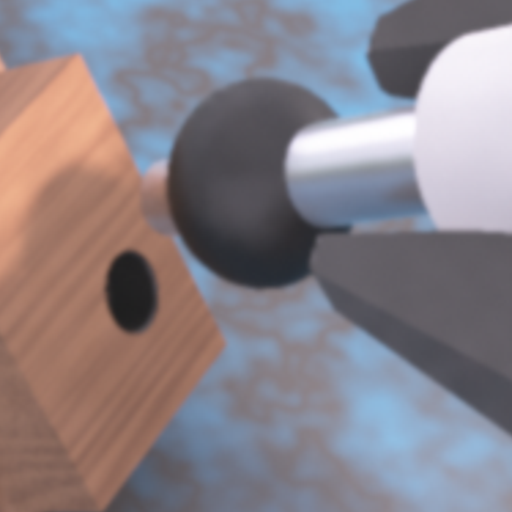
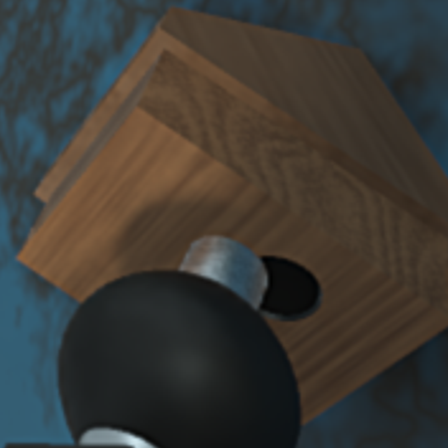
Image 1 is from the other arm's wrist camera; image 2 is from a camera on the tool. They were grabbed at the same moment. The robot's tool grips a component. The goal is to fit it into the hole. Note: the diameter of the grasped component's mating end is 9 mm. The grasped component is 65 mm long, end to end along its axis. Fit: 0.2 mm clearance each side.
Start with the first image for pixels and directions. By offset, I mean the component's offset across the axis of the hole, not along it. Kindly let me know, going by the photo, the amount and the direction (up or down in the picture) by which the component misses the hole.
Up, 10.5 mm

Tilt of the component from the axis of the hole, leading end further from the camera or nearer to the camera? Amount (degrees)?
10° further

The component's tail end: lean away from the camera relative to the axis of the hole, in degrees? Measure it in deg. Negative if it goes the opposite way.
-10

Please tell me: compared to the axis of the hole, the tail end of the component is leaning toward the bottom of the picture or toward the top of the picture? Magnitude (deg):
0°

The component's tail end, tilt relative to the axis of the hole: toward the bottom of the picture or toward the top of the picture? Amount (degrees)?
0°
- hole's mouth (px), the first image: [132, 292]
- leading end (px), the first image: [166, 198]
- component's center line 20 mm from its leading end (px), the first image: [288, 180]
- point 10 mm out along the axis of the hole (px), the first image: [198, 284]
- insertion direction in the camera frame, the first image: [-0.69, 0.03, 0.73]
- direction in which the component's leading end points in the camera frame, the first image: [-0.56, -0.01, 0.83]
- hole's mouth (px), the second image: [277, 289]
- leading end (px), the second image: [227, 265]
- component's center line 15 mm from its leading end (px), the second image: [179, 377]
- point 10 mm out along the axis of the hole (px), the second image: [267, 354]
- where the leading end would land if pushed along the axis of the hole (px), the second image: [237, 222]
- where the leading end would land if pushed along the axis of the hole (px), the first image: [119, 205]

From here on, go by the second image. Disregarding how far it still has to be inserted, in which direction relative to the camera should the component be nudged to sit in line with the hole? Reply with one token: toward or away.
away

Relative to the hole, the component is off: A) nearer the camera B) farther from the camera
A

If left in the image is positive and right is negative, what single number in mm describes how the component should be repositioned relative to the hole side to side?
-5.9 mm

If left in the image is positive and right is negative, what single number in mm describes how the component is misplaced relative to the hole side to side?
+5.9 mm
